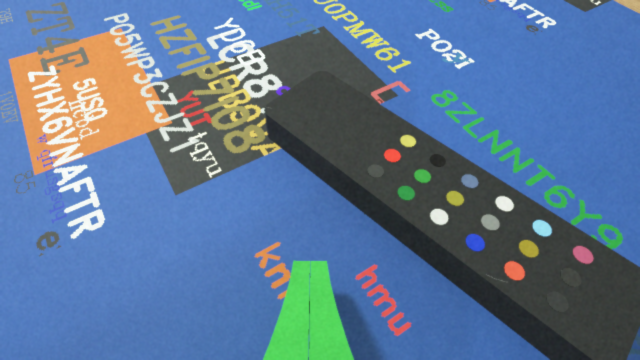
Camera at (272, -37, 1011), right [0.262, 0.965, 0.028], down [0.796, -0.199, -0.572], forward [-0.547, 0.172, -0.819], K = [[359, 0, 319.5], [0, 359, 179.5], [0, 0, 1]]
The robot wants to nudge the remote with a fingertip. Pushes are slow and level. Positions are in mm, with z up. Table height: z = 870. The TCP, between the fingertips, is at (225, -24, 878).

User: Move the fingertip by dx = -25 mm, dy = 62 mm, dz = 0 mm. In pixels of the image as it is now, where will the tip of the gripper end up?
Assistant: (430, 189)

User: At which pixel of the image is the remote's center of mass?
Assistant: (424, 193)

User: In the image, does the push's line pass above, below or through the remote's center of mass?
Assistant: Through it

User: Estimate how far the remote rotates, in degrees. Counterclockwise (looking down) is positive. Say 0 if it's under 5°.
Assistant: 0

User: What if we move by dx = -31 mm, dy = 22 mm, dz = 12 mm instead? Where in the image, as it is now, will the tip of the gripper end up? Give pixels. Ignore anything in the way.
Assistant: (342, 182)

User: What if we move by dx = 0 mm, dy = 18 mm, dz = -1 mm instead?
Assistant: (354, 266)
